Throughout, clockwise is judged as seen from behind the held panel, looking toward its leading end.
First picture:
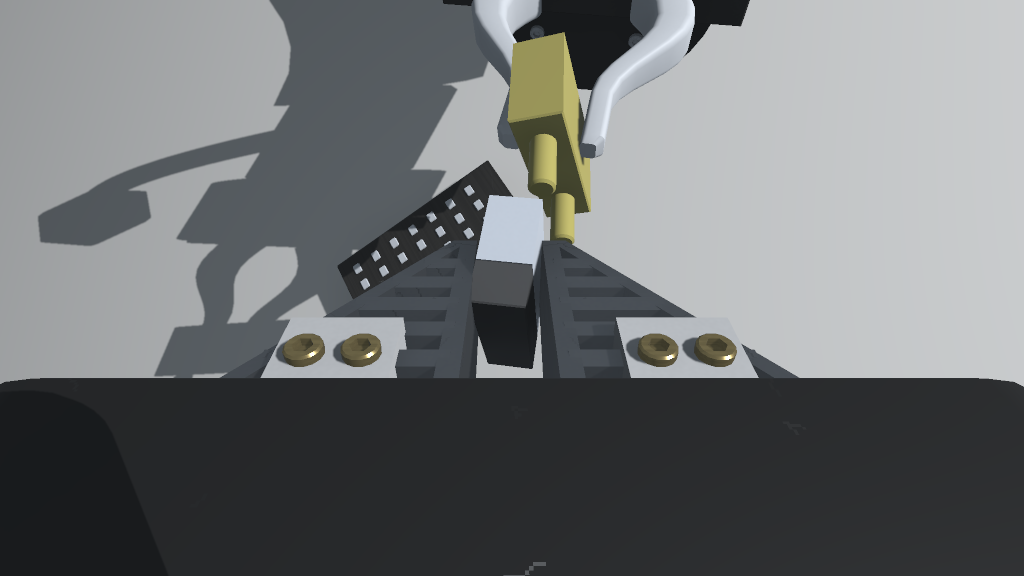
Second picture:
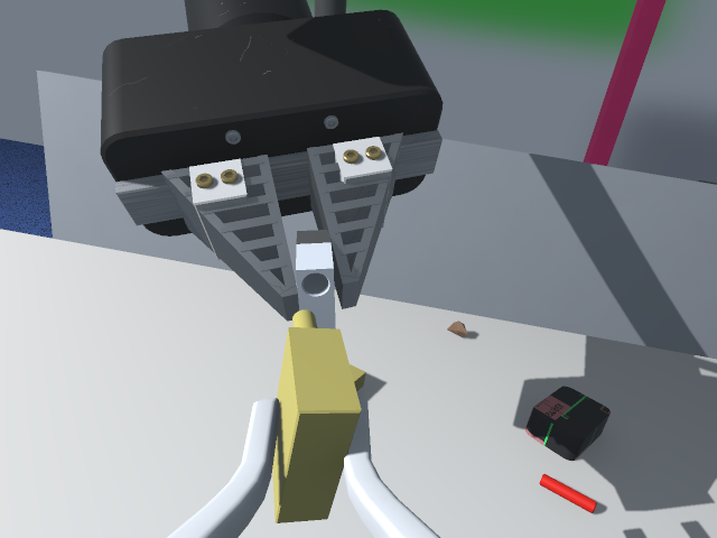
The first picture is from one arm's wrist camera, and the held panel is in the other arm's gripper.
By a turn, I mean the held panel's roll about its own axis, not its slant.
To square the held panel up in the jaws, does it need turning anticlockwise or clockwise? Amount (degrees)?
12 degrees anticlockwise
